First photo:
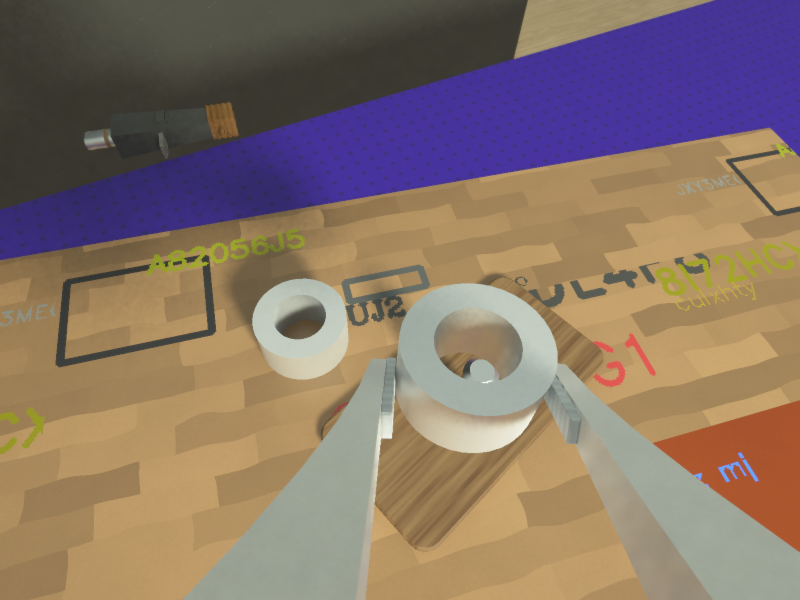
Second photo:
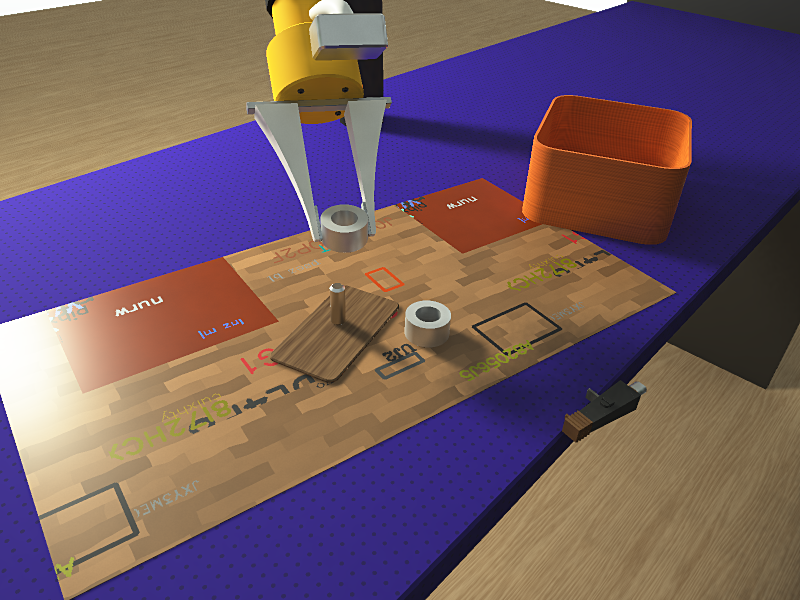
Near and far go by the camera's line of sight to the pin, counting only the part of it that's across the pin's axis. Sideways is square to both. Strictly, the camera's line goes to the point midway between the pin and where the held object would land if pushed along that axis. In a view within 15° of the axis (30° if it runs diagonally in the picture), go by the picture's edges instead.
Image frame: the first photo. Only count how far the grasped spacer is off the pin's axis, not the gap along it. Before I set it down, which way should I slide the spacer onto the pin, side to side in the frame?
Right
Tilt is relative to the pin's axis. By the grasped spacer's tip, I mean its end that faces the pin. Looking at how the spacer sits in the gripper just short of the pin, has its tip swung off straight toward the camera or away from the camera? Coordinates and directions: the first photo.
Its tip has swung 6.0° toward the camera.
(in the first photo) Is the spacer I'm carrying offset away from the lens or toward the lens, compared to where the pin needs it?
It's offset toward the lens.
